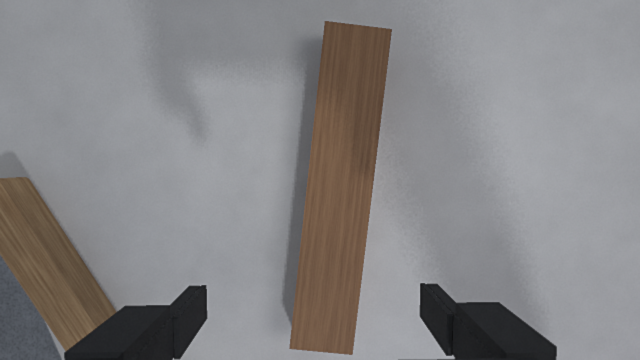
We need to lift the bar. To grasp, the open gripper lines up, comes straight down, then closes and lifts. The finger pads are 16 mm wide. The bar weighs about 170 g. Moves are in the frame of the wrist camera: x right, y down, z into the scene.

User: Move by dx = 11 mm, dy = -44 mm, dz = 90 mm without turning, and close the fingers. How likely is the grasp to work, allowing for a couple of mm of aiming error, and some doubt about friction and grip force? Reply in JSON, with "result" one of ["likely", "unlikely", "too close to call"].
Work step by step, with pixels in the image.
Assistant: Open fingertips: (266, 194) and (396, 193)
Their height above the table: 9 mm
Way in: clear.
The fingers overlap it by 19 mm from their tips.
Width at the pads: 46 mm
Once gripped, the pads press on it about 5° from head-on.
Weight: about 170 g
Center of mass: (337, 191), 3 mm horizontally from the middle of where it's gripped
The pads can hold that.
Answer: {"result": "likely"}

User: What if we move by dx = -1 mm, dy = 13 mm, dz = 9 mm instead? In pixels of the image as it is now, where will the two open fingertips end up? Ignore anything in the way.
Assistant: (211, 320) and (411, 318)

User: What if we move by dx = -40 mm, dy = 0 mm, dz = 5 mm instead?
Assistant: (125, 297) and (331, 295)

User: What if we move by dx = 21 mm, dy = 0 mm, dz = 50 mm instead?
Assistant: (271, 270) and (428, 268)

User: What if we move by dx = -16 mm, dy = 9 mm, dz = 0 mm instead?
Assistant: (171, 322) and (384, 320)
